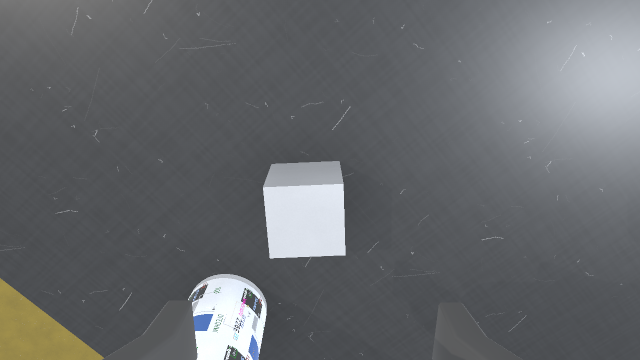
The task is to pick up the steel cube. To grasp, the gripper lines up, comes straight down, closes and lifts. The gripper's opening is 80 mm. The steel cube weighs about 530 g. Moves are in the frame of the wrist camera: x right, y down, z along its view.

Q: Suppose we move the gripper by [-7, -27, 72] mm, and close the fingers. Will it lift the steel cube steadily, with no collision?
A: No.

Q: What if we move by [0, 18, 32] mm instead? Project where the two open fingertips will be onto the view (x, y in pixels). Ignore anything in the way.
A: [218, 345] and [413, 347]

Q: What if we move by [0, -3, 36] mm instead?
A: [220, 291] and [411, 292]

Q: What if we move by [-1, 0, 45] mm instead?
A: [223, 293] and [404, 294]

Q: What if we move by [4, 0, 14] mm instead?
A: [216, 317] and [435, 318]

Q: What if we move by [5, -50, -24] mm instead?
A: [185, 178] and [477, 181]
